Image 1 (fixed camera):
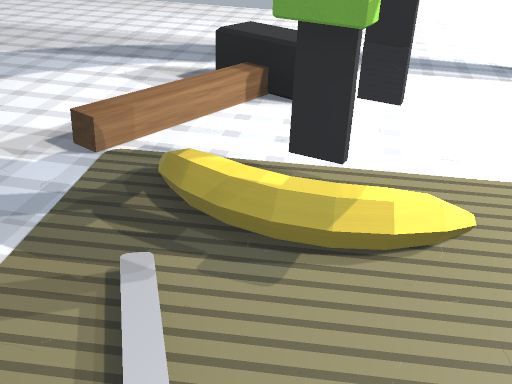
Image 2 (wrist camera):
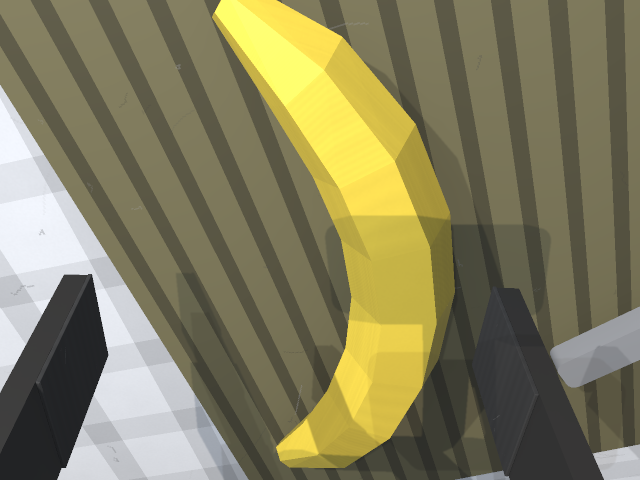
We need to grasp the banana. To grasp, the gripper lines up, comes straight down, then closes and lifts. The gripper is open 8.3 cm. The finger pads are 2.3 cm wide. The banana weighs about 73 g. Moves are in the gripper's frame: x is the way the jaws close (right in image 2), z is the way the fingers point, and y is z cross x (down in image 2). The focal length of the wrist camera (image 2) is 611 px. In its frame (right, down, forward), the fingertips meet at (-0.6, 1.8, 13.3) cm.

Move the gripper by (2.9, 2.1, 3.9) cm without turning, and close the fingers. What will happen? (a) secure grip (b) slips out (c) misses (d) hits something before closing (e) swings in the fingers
a
